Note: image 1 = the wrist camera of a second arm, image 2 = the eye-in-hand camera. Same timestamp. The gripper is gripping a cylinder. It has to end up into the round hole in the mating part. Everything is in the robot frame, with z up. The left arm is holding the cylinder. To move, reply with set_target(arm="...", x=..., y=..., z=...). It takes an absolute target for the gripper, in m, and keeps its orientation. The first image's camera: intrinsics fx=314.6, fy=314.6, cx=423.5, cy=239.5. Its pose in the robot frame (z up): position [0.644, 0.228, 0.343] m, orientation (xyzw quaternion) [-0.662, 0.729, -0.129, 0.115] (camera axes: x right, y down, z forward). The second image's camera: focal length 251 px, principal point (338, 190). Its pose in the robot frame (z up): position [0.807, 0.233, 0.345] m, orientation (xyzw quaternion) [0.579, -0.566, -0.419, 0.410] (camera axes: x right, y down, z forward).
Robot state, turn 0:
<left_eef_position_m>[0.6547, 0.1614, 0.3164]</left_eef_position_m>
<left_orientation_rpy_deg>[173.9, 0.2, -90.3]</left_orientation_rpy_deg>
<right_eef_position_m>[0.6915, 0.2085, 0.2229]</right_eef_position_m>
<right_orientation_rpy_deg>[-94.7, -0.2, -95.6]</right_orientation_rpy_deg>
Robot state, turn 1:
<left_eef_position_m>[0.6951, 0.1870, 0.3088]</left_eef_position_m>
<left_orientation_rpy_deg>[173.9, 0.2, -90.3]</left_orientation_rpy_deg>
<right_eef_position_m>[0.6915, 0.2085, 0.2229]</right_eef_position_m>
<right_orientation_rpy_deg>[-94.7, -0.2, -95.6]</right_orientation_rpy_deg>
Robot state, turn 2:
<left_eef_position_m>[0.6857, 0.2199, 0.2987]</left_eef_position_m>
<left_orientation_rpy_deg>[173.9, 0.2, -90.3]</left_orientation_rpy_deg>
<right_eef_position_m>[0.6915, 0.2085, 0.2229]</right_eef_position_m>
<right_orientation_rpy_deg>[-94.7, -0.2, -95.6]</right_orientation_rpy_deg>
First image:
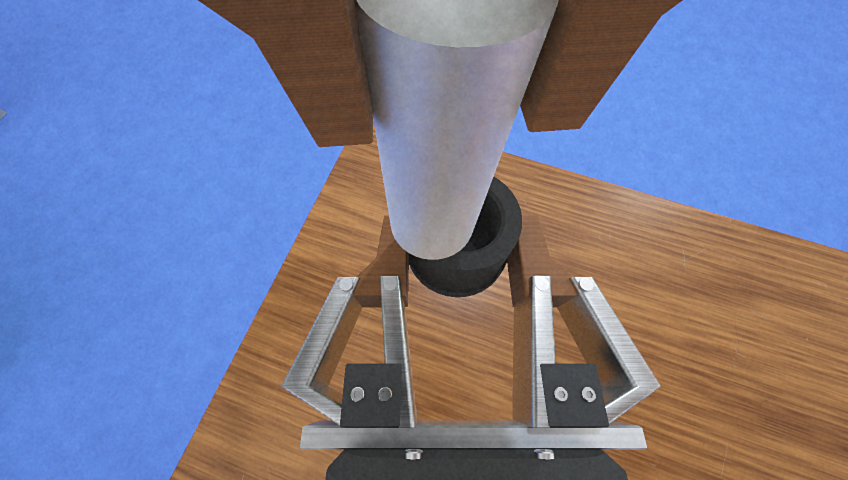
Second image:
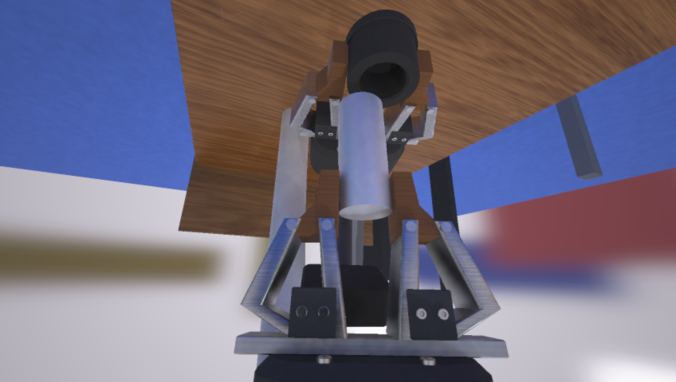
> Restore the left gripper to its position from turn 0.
set_target(arm="left", x=0.6547, y=0.1614, z=0.3164)

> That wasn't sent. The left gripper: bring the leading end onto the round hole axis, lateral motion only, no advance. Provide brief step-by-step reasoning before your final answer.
Now at [0.6857, 0.2199, 0.2987]
Move by [0.0074, -0.0125, -0.0006]
x: 0.6857 + 0.0074 = 0.6931
y: 0.2199 - 0.0125 = 0.2074
z: 0.2987 - 0.0006 = 0.2981
Answer: set_target(arm="left", x=0.6931, y=0.2074, z=0.2981)
